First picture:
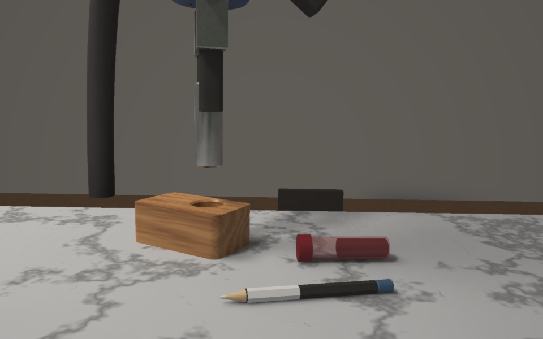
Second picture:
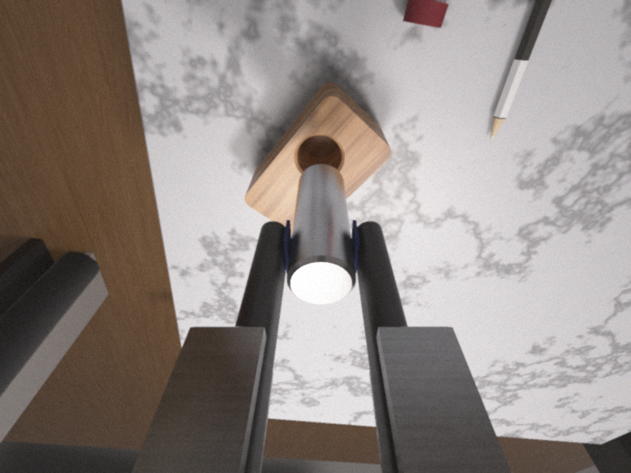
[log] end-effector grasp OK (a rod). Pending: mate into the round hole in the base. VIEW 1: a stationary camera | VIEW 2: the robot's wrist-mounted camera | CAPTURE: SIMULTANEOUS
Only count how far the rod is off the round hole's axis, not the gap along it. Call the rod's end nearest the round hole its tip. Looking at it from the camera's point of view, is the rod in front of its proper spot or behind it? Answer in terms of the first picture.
front
